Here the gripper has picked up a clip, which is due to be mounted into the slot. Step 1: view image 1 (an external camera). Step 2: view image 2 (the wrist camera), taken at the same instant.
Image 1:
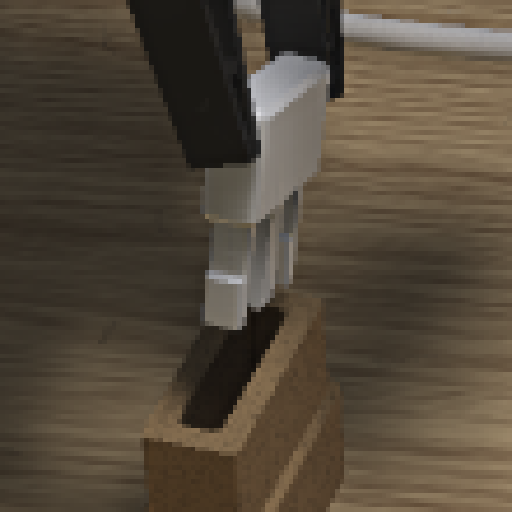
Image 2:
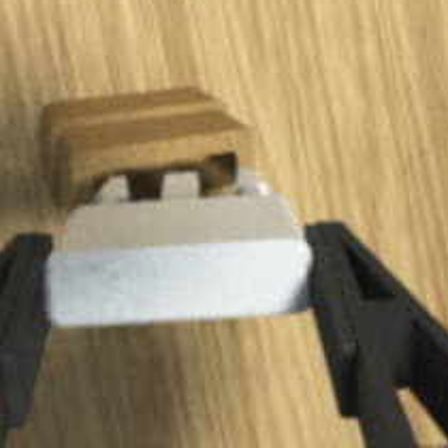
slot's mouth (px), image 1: (233, 366)
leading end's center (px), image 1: (247, 301)
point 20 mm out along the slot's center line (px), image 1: (224, 261)
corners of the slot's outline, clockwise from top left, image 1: (246, 302), (290, 310), (220, 433), (175, 424)
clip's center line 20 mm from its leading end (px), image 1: (262, 174)
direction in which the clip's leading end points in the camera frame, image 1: [-0.15, 0.87, 0.47]
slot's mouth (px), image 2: (169, 178)
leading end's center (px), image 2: (182, 189)
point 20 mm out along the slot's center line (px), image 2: (206, 220)
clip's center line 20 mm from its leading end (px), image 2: (180, 236)
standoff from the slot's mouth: 12.1 mm
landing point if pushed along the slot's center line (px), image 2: (162, 166)
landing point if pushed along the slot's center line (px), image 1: (252, 363)
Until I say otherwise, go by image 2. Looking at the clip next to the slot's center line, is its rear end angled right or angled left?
left
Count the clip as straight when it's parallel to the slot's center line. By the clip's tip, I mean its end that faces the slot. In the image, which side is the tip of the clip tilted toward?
Right
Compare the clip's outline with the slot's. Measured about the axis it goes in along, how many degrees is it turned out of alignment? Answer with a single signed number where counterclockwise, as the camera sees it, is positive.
+2.0 degrees
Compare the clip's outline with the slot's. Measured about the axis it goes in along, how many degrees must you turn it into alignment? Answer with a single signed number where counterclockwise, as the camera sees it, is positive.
-2.0 degrees
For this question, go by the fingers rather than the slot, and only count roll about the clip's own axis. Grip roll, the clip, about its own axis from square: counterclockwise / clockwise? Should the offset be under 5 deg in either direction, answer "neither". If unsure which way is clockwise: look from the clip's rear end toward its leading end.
neither
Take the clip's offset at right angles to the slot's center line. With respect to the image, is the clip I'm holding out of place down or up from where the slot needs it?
up
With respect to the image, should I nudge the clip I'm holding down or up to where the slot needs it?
down
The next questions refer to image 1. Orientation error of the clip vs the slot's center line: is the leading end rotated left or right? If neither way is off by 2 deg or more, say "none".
left
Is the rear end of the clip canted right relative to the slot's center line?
yes
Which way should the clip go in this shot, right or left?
It should go left.
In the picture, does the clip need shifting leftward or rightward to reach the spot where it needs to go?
It needs shifting leftward.
